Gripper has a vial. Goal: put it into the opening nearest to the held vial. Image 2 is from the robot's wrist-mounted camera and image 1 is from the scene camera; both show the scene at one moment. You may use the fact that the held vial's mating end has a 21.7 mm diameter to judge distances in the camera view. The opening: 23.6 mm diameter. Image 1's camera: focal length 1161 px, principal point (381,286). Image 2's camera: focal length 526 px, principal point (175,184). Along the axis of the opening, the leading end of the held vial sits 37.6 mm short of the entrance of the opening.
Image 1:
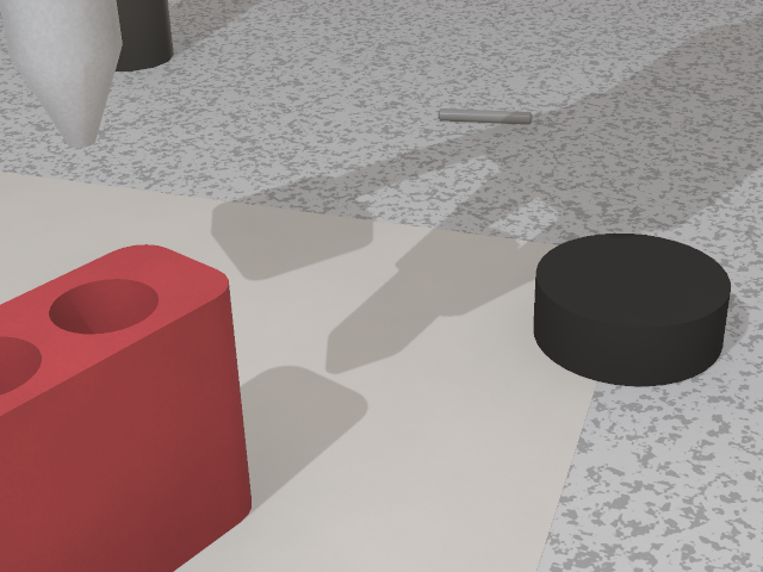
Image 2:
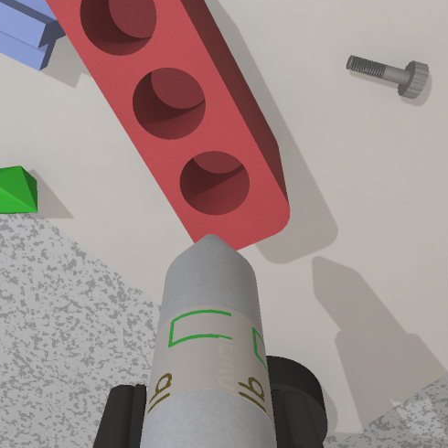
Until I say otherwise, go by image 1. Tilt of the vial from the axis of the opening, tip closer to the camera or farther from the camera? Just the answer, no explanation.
Closer
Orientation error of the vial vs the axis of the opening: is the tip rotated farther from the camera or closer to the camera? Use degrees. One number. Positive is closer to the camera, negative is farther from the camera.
3
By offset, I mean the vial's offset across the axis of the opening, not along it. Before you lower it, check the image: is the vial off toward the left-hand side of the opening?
No
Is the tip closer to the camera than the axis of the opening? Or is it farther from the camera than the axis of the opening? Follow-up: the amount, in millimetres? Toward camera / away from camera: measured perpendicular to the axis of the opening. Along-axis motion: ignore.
1.1 mm farther
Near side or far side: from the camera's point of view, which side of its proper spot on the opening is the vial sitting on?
Far side
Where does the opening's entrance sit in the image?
(104,305)
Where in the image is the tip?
(81,143)
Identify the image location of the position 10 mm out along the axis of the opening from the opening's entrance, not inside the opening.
(97,265)
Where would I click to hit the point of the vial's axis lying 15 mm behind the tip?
(70,71)
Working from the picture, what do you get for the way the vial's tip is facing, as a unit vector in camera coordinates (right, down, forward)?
[0.04, 0.89, 0.46]
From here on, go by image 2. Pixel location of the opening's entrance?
(214,183)
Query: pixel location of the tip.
(211,242)
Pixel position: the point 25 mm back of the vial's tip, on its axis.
(210,298)
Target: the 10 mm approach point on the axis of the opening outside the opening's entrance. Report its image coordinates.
(212,196)
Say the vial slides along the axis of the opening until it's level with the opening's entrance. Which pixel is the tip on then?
(217,186)
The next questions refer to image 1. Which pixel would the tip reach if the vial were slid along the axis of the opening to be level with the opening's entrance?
(108,302)
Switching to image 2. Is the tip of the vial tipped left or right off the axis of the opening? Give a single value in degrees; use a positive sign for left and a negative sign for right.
3
